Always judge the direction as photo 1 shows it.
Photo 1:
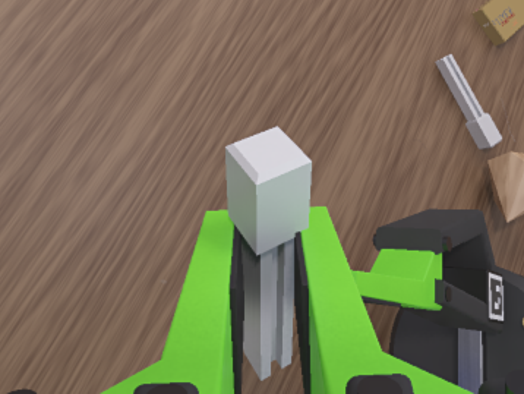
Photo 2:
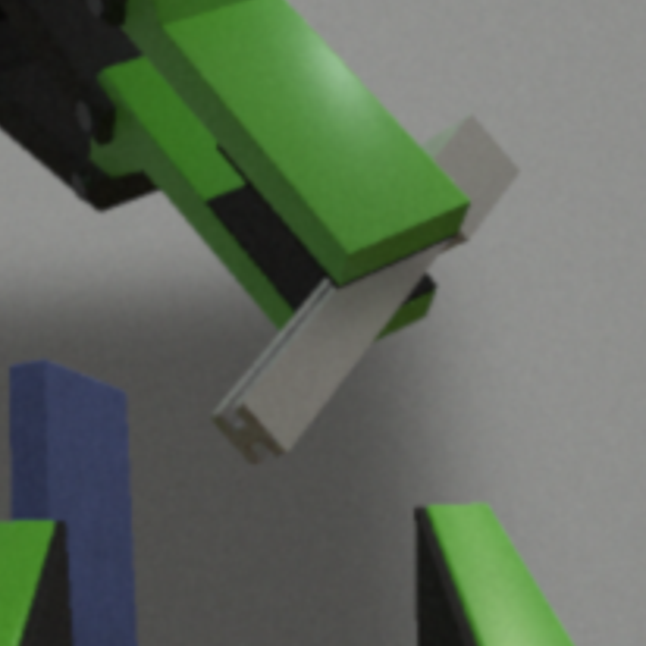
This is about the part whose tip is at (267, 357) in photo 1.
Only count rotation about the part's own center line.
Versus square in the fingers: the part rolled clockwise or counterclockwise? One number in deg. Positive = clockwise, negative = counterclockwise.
-29

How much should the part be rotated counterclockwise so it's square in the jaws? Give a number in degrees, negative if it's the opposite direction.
-29
